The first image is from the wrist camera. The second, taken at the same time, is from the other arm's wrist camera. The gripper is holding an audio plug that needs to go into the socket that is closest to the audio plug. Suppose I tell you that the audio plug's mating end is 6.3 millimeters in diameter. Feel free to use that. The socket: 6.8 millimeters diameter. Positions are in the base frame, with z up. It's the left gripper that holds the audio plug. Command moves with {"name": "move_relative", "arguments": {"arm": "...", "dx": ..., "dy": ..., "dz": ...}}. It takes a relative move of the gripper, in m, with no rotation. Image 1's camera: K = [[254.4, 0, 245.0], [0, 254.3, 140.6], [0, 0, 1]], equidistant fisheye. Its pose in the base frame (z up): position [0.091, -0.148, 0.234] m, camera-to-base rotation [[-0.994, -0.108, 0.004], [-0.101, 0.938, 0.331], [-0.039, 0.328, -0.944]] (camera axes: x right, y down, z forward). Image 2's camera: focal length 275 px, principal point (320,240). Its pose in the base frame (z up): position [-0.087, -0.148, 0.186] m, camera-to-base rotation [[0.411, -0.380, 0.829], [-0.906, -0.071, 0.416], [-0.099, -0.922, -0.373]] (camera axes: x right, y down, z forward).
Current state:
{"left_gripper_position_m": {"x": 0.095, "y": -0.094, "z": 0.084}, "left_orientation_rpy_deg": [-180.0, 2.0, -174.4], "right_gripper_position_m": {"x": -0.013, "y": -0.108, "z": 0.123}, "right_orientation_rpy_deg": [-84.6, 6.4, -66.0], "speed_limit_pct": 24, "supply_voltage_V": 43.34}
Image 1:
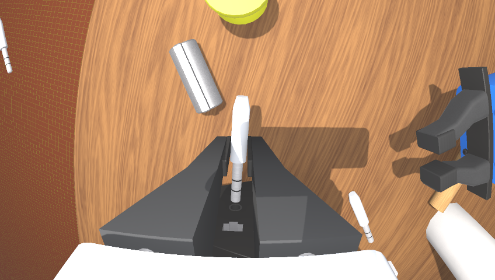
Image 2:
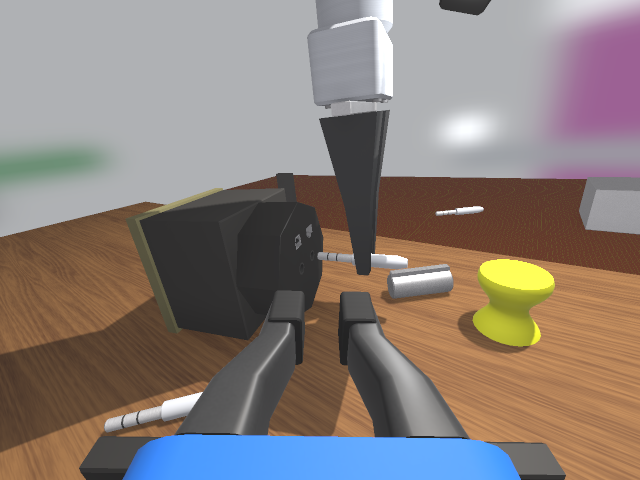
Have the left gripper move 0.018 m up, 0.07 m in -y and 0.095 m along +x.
{"name": "move_relative", "arguments": {"arm": "left", "dx": 0.095, "dy": -0.070, "dz": 0.018}}
